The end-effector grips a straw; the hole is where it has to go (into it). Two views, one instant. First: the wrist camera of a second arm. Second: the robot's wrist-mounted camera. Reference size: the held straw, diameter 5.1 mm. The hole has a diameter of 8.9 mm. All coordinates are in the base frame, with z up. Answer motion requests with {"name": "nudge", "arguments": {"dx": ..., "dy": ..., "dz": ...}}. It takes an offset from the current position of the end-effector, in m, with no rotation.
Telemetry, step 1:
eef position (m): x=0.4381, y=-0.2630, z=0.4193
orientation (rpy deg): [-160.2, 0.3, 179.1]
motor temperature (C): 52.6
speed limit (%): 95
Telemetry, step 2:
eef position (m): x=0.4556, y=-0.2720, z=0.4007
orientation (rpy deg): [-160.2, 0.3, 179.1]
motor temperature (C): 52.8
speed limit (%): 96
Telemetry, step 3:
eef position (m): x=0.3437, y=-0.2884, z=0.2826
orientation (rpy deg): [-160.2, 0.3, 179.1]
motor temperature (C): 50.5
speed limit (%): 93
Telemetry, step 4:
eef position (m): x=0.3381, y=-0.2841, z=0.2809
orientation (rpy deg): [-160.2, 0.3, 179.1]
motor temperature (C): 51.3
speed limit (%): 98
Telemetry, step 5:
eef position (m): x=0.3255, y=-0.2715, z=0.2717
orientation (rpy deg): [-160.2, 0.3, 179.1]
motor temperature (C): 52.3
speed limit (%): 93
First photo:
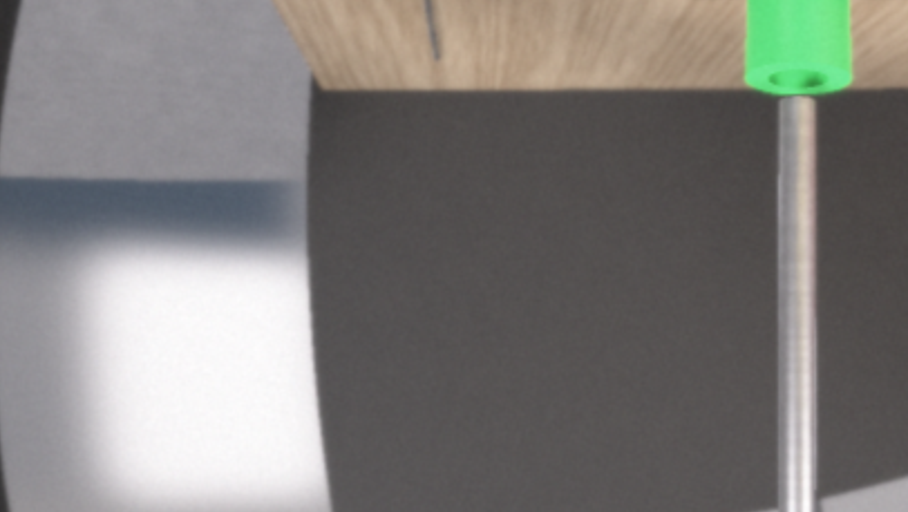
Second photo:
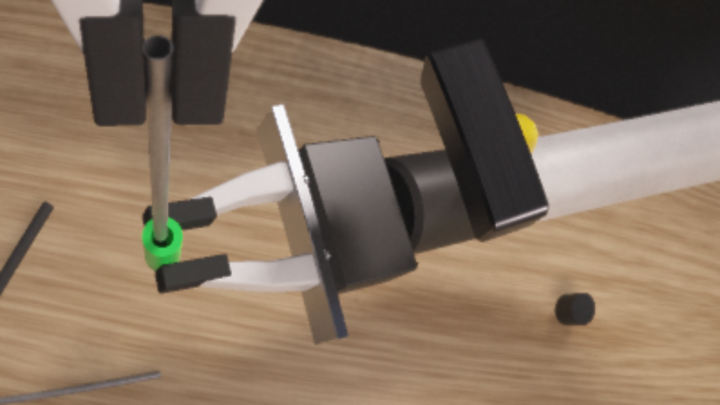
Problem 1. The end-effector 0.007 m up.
{"name": "nudge", "arguments": {"dx": 0.0000, "dy": 0.0000, "dz": 0.0070}}
